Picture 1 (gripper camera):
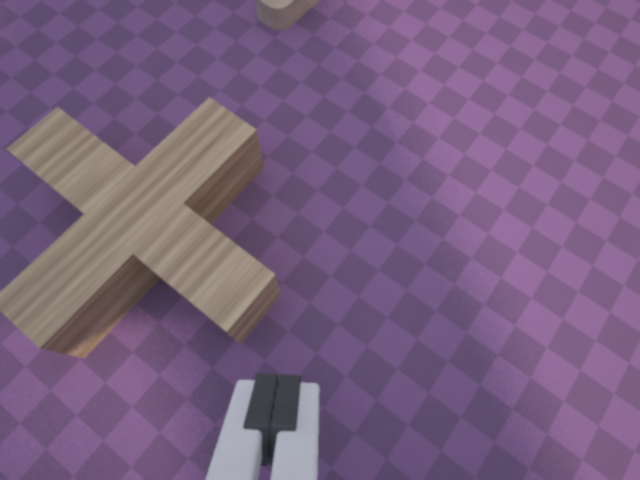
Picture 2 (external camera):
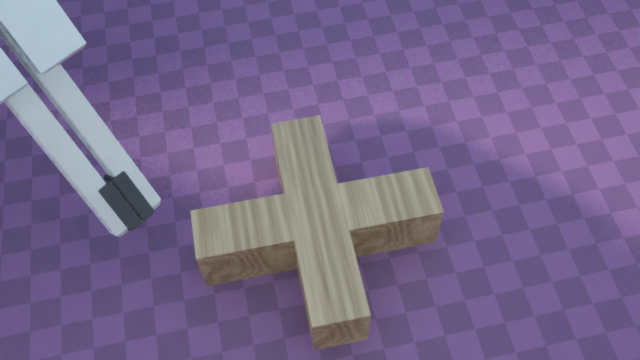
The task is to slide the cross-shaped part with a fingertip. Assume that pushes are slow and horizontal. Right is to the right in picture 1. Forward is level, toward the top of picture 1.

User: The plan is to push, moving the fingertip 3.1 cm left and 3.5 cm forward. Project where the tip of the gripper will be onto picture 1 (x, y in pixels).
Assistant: [184, 275]

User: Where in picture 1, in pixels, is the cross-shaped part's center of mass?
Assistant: [148, 224]

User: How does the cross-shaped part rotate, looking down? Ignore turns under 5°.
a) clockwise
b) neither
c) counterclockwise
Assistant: b
